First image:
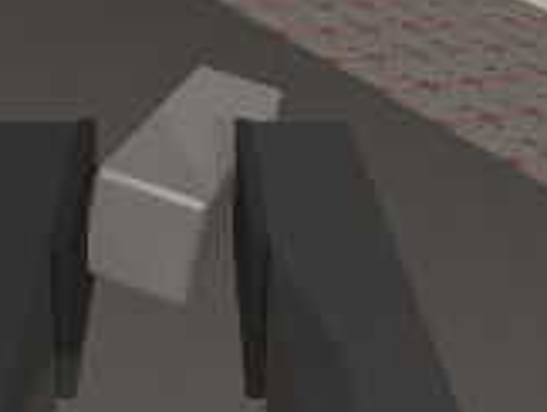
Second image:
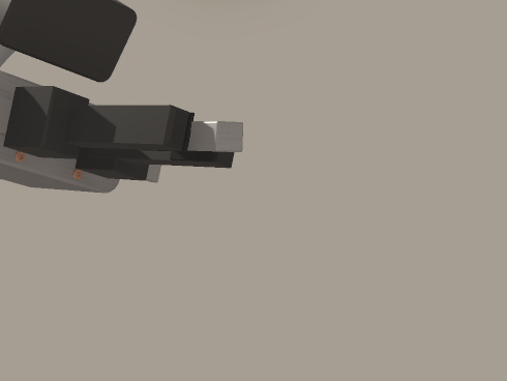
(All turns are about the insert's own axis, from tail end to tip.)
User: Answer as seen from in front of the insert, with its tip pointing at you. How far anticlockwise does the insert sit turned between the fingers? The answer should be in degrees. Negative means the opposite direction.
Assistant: 13
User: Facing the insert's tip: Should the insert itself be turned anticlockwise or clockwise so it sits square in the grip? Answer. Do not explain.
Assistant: clockwise
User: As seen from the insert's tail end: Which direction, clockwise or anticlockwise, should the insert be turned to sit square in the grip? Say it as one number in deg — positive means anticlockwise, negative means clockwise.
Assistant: 13
